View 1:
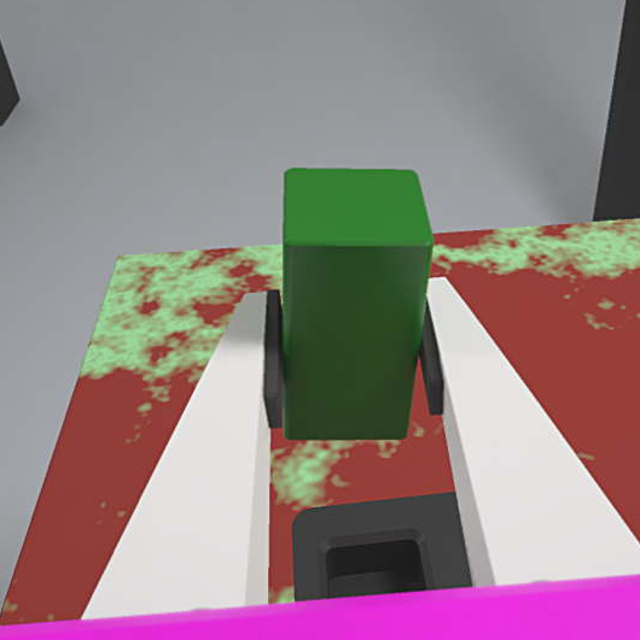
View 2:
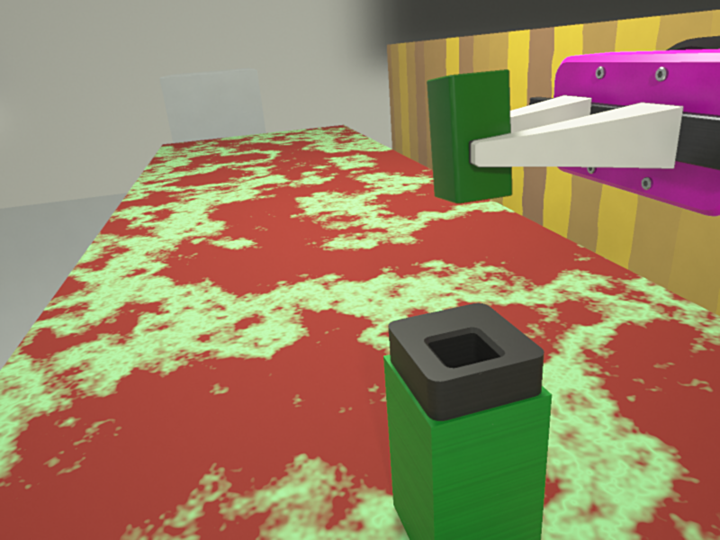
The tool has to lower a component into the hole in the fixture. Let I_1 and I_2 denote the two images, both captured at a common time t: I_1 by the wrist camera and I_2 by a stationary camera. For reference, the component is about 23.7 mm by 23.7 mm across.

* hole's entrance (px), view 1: (376, 581)
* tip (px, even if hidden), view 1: (343, 396)
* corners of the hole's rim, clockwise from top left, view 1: (323, 544), (417, 533), (433, 622), (330, 634)
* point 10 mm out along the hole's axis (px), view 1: (374, 559)
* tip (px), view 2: (472, 196)
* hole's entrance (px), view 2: (463, 346)
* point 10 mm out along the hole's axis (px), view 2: (463, 327)
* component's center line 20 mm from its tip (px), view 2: (469, 144)
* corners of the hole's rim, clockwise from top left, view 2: (426, 339), (474, 328), (502, 354), (450, 366)
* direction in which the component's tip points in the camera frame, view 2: [0.11, 0.95, 0.28]
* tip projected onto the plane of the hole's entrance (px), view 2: (471, 349)
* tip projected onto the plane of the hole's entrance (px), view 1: (361, 590)
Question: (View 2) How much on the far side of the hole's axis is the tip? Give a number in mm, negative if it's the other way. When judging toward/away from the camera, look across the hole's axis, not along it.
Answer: -2.6
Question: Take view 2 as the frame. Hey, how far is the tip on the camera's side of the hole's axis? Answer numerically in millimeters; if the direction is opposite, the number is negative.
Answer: 2.6
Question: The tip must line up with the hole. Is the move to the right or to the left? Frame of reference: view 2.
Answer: left
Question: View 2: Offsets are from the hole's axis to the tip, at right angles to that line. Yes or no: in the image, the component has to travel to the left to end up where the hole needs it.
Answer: Yes
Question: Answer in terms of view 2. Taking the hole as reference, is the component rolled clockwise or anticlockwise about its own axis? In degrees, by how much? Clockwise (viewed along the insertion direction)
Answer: 2° clockwise
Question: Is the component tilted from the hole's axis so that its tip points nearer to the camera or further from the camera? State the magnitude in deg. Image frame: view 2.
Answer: 6° nearer
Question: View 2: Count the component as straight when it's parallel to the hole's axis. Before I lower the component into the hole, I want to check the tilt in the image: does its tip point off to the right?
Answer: Yes
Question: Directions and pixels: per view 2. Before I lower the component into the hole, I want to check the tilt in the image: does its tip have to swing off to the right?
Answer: No
